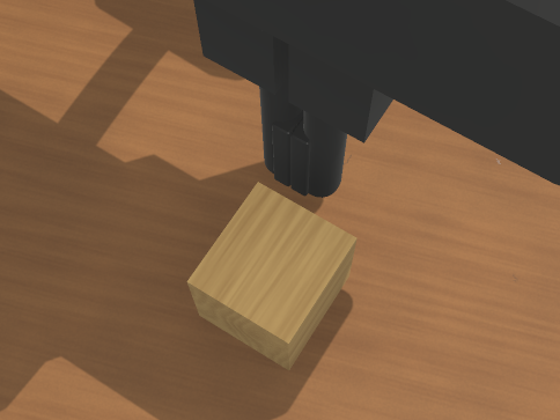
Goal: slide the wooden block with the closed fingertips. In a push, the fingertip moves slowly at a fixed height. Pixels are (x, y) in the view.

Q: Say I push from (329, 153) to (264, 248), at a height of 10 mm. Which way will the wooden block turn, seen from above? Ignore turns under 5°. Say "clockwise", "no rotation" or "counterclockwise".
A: counterclockwise

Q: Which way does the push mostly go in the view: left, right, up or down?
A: down
